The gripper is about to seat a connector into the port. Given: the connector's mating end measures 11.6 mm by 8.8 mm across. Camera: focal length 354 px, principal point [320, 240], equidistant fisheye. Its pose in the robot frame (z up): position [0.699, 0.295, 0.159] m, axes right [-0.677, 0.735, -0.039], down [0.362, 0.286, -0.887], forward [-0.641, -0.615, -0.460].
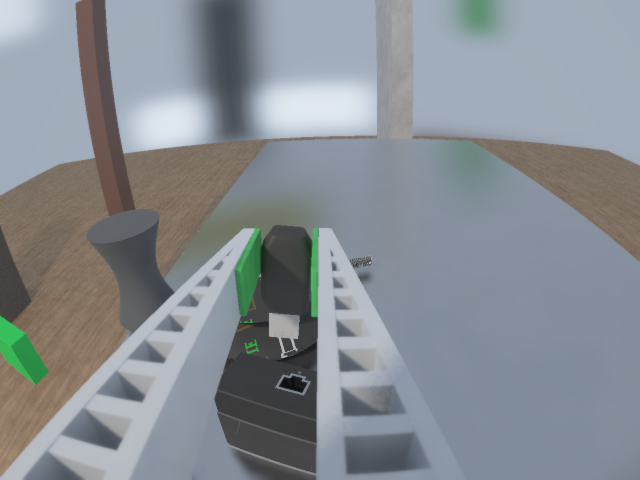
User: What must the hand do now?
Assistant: Swing the connector's back end 5° to the left and 5° further from the camera, pivoting on its tip. Roll it 19° clockwise, as seen from its back end. Shift the connector 2 mm to the right and 3 mm further from the camera. Then push it straight in.
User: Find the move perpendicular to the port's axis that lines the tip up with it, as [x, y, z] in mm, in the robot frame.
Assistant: [-3.2, -1.1, -0.2]
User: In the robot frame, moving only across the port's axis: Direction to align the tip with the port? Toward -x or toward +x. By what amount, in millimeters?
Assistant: -x, 3 mm
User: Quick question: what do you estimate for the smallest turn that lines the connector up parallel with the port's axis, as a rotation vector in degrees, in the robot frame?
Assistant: [7, 1, 0]
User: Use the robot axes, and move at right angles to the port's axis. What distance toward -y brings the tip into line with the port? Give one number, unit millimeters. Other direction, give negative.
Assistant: 1
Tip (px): [284, 332]
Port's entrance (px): [293, 384]
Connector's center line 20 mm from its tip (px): [285, 293]
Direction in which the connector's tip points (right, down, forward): [-0.08, 0.89, 0.46]
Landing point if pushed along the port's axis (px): [289, 389]
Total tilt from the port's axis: 7°
